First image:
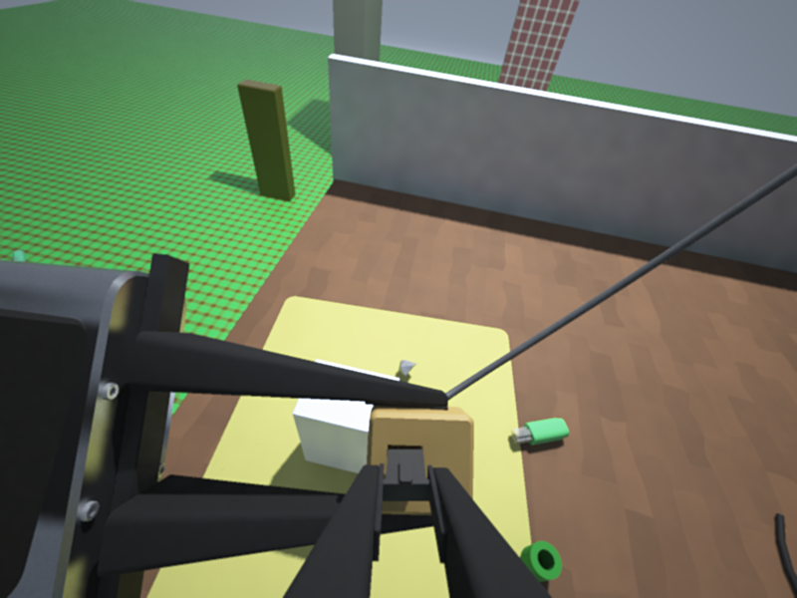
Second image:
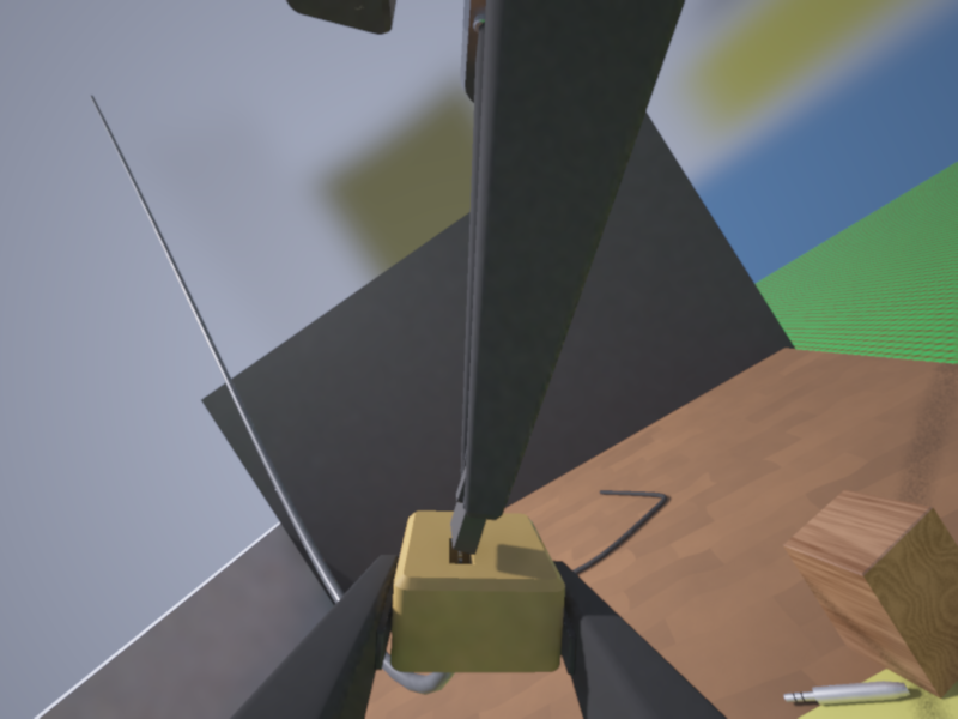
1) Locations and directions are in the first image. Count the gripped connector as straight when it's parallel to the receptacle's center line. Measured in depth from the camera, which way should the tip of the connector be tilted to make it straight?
Away from the camera
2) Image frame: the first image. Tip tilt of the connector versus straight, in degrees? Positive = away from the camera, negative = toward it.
-14°
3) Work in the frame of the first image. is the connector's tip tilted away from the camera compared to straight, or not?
no
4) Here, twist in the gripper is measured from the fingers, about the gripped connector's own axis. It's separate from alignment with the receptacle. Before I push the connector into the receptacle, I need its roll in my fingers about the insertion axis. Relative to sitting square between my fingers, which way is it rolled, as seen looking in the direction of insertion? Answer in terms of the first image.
Counterclockwise
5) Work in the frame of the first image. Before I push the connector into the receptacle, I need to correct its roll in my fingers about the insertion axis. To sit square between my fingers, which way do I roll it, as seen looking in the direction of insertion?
Clockwise
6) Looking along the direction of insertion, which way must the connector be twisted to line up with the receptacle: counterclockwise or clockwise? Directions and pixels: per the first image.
clockwise
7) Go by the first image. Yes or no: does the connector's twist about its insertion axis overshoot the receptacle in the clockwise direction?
No
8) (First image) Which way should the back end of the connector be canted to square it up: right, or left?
It should be canted right.
